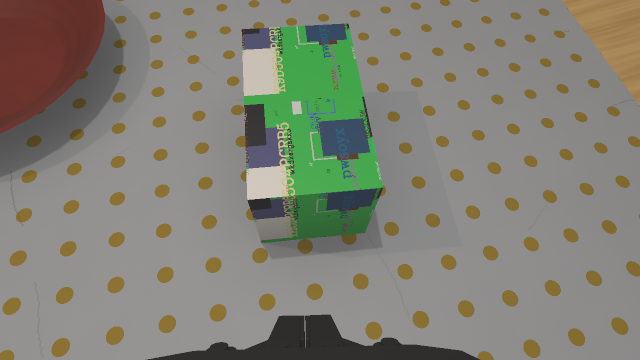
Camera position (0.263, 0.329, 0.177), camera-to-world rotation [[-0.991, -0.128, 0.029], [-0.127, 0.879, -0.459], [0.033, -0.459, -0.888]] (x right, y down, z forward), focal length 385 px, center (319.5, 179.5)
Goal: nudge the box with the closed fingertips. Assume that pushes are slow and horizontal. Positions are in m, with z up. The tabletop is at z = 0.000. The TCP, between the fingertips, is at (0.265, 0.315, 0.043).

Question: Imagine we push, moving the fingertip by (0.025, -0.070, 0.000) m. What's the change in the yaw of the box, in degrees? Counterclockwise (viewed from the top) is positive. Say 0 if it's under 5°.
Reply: -14

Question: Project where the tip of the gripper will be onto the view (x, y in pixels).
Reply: (268, 141)

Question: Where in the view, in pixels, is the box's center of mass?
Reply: (304, 133)

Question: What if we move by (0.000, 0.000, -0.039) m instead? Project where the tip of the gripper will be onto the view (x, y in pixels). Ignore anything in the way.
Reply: (306, 341)

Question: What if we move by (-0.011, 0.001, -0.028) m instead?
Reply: (333, 345)
